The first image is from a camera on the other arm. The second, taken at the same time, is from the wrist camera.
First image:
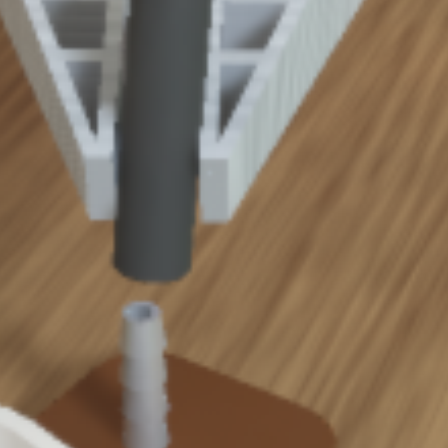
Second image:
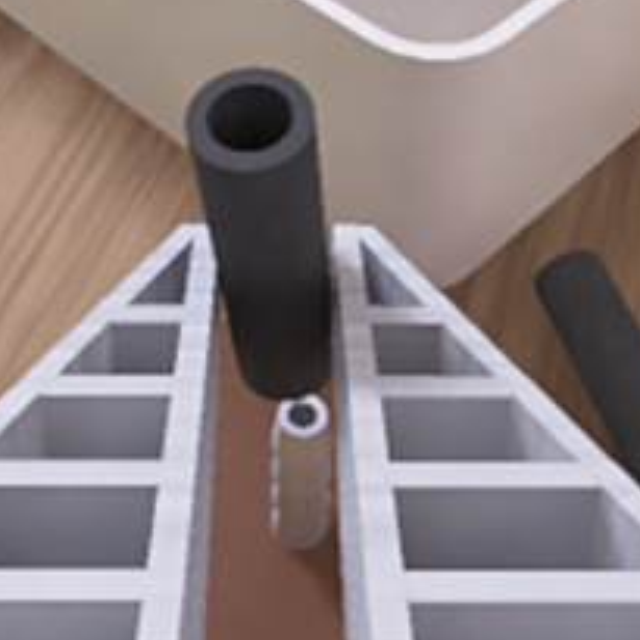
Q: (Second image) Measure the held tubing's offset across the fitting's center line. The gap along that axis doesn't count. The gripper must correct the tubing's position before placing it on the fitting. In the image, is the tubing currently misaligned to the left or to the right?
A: To the left
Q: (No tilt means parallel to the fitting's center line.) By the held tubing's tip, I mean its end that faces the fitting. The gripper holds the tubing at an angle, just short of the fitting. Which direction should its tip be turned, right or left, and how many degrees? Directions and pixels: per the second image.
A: Left, 4 degrees
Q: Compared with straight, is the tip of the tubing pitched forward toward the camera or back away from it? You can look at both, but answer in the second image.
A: The tip is pitched back away from the camera.
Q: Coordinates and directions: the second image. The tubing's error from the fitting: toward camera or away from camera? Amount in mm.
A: Away from camera, 1.4 mm.
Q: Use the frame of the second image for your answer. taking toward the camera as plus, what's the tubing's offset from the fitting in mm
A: -1.4 mm
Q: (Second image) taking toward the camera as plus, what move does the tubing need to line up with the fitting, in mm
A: +1.4 mm
